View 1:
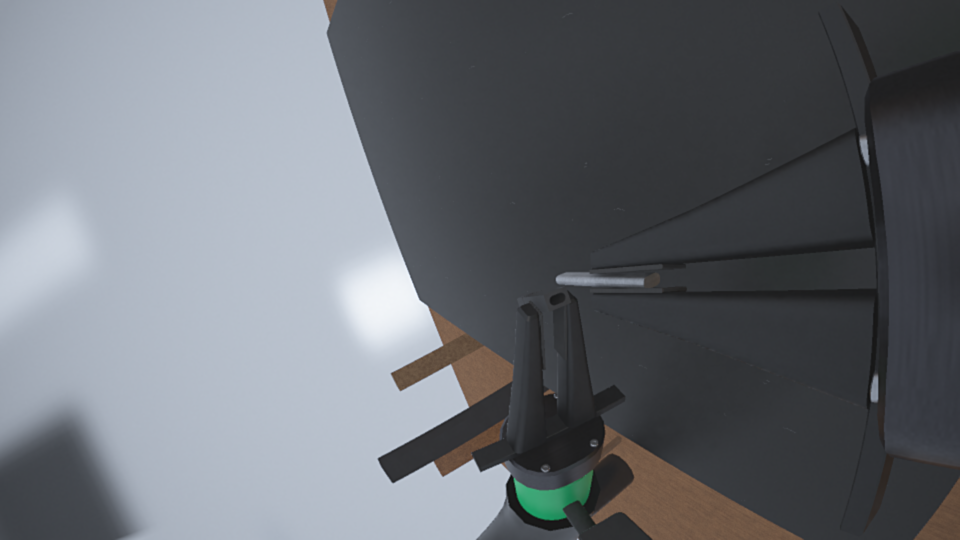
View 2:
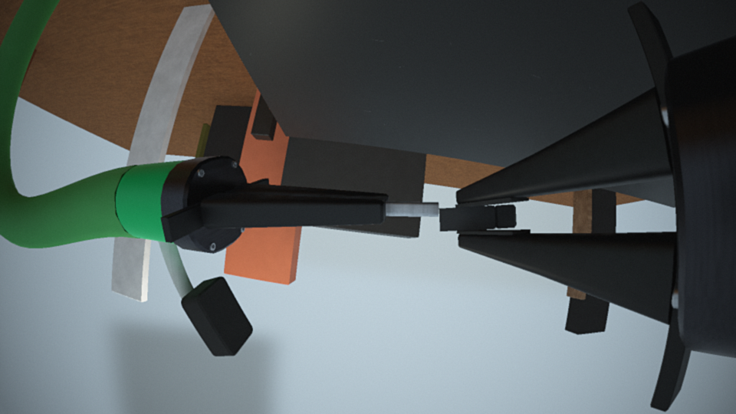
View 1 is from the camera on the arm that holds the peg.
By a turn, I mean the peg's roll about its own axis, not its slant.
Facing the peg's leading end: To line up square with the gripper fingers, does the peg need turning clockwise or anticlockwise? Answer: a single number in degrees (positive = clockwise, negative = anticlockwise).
-17
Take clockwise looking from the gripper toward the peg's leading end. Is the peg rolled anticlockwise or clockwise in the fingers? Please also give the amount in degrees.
17° anticlockwise
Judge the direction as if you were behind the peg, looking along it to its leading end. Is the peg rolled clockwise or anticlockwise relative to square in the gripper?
anticlockwise
